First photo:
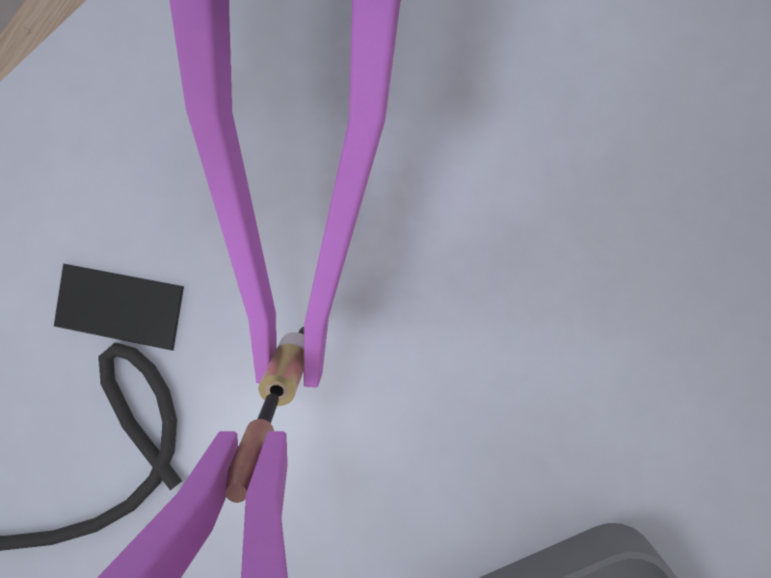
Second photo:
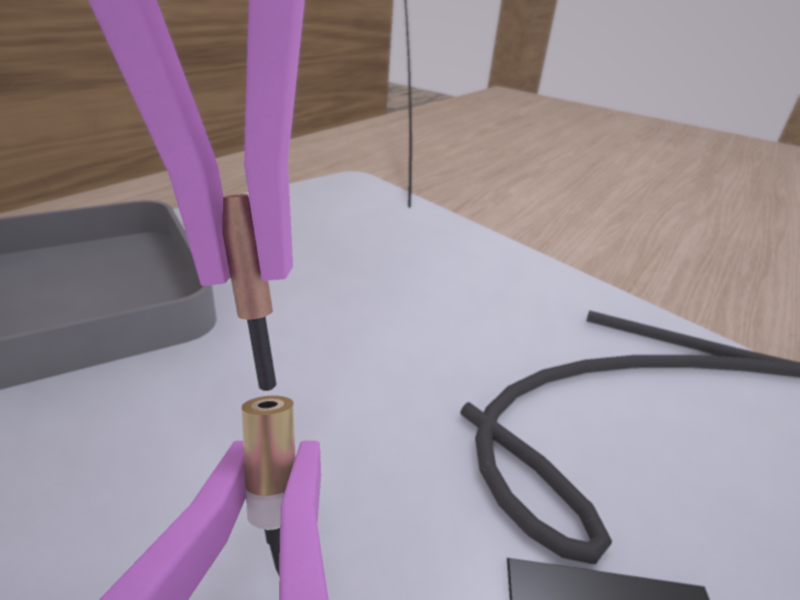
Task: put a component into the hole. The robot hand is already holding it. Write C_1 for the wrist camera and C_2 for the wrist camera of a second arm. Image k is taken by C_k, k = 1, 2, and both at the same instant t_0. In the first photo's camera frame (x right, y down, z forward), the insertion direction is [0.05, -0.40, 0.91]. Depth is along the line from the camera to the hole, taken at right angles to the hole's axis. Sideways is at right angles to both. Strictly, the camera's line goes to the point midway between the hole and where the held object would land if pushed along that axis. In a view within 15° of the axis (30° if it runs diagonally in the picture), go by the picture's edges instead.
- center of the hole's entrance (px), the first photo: (276, 390)
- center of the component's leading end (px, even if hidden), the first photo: (272, 398)
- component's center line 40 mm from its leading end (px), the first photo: (239, 485)
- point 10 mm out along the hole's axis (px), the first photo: (268, 411)
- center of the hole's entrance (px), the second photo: (267, 404)
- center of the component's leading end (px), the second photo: (268, 388)
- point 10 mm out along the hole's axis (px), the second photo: (265, 362)
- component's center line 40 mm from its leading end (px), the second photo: (238, 210)
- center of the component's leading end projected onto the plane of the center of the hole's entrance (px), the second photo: (268, 404)
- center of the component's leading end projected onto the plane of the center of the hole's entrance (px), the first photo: (276, 390)
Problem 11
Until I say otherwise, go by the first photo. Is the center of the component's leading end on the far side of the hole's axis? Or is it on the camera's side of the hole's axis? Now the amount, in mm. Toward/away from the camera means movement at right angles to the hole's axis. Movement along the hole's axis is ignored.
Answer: 0 mm
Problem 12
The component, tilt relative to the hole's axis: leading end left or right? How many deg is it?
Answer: left, 1.1°
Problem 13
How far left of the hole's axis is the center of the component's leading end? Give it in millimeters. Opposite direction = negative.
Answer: 0
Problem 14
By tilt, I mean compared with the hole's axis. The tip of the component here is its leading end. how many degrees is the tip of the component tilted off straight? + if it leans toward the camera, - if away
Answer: -9.2°
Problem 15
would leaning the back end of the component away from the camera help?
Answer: yes
